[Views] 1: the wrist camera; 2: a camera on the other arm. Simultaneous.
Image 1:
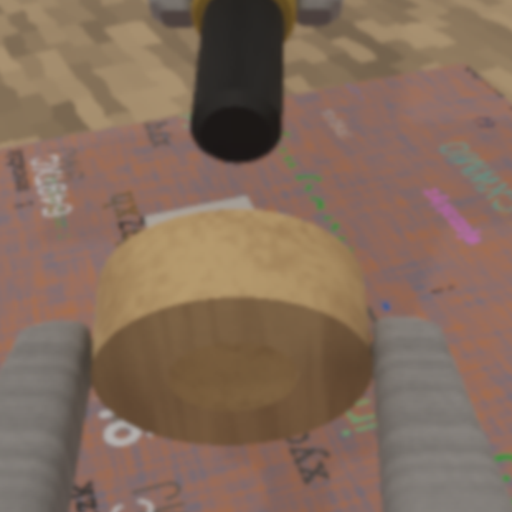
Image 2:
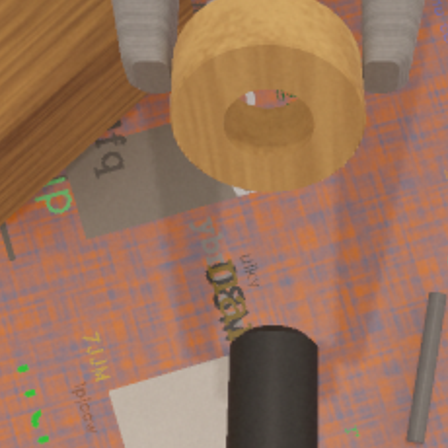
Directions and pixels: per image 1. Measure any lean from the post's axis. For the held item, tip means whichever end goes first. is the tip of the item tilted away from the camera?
no
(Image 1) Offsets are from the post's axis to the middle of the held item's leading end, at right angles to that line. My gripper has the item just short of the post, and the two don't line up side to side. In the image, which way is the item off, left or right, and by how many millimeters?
Right, 1 mm
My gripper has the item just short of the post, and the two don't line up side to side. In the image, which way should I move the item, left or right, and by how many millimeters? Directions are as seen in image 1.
Left, 1 mm
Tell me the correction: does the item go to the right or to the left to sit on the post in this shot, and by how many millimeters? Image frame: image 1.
To the left, 1 millimeter
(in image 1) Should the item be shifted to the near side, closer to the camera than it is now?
No
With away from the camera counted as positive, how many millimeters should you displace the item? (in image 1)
4 mm
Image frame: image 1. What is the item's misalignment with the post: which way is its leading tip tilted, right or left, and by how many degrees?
Left, 3.6 degrees
